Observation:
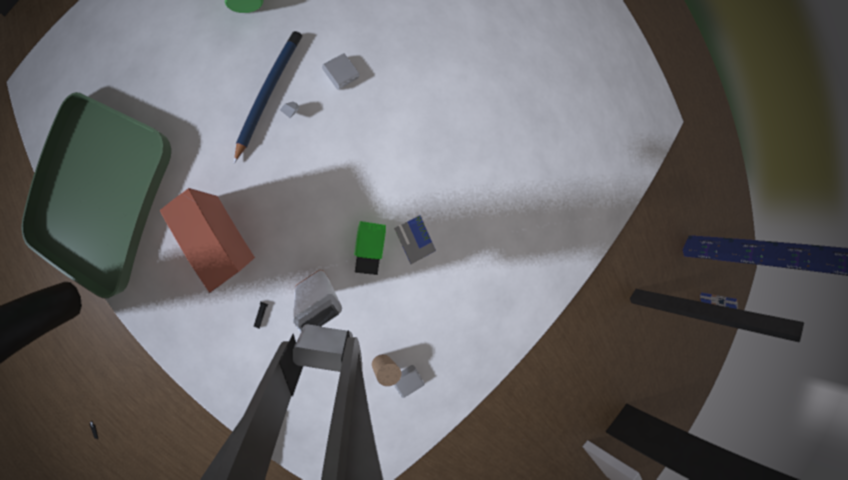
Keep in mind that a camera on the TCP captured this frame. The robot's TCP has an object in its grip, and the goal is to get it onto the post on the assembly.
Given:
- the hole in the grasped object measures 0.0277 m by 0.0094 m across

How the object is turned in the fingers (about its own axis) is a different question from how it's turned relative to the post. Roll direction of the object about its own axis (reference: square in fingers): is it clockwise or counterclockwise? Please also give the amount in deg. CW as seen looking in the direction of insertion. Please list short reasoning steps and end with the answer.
Across its leading end, its midline runs from [303, 332] to [352, 339]
Square in the fingers, that would run from [303, 337] to [352, 334]
So it's rolled about 14° clockwise
=> clockwise, 14°

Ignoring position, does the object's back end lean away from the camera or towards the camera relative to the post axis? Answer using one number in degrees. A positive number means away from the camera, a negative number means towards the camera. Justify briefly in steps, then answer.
Leading end at [327, 336]
20 mm back along its center line: [321, 354]
If it were straight, that would be at [330, 348]
The difference has a component of 5.1 px away from the camera
At about 1.64 px/mm, that's 5.1 / 1.64 = 3.1 mm
Its back end leans asin(3.1 / 20) = 9° that way, so its leading end points towards the camera
=> +9

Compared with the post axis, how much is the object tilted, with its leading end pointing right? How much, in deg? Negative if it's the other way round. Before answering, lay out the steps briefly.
Leading end at [327, 336]
20 mm back along its center line: [321, 354]
If it were straight, that would be at [330, 348]
The difference has a component of 10.4 px left
At about 1.77 px/mm, that's 10.4 / 1.77 = 5.9 mm
Its back end leans asin(5.9 / 20) = 17° that way, so its leading end points right
=> +17

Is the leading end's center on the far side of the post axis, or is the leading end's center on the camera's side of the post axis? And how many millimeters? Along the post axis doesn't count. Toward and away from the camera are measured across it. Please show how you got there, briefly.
Leading end at [327, 336], post at [318, 320]
Gap along the axis ≈ 8.8 mm
Pushed straight on, it lands at [326, 331]
Its miss has a component of 12.4 px away from the camera
Scale that way ≈ 1.5 px/mm
Offset = 12.4 / 1.5 = 8.3 mm
=> far side, 8.3 mm

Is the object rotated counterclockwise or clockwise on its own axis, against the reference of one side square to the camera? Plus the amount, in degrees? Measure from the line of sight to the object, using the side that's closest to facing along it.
counterclockwise, 12°

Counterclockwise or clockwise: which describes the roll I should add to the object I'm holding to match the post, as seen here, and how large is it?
Counterclockwise, 38°.

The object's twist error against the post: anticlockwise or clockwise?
The twist error is clockwise.

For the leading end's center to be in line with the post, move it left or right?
left
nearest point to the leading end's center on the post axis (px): [319, 324]
